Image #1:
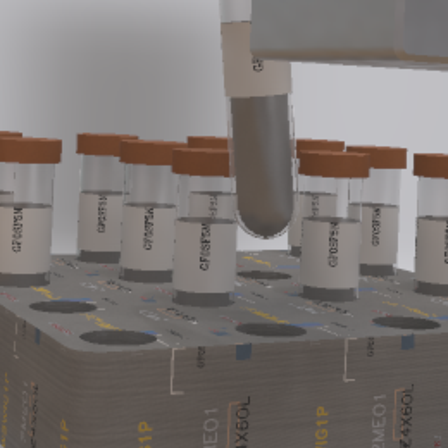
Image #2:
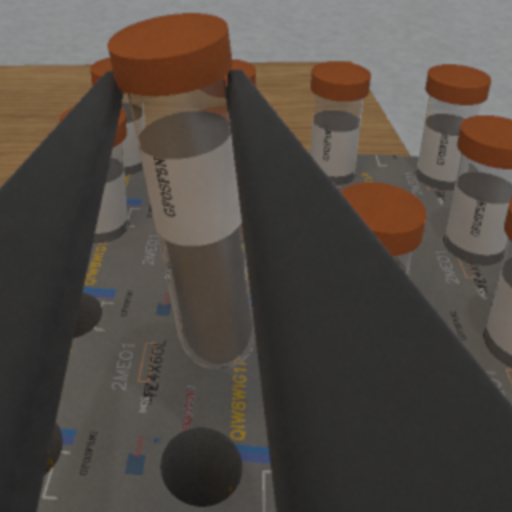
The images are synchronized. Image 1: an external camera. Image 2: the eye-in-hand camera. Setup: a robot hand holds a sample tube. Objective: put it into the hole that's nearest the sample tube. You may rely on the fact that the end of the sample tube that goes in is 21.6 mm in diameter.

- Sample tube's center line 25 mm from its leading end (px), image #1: [262, 161]
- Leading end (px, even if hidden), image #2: [222, 354]
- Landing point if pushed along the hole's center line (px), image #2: [221, 420]
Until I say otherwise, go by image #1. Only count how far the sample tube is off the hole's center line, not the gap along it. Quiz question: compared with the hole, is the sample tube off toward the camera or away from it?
Away from it
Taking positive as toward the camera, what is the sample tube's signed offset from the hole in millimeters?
-14.6 mm
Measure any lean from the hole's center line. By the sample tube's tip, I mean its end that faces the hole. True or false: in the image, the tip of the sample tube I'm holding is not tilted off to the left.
True
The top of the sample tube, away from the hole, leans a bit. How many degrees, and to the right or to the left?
6° to the left
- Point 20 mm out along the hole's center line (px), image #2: [200, 414]
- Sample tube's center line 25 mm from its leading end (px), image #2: [210, 284]
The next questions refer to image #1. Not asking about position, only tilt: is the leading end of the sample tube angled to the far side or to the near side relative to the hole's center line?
Far side
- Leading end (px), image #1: [267, 237]
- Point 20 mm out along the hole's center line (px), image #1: [273, 265]
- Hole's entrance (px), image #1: [270, 329]
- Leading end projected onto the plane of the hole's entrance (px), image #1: [264, 320]
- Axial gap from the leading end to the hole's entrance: 26.7 mm
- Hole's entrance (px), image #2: [201, 464]
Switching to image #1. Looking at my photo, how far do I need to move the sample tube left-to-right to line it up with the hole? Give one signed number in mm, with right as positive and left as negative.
+2.3 mm
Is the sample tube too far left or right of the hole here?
left
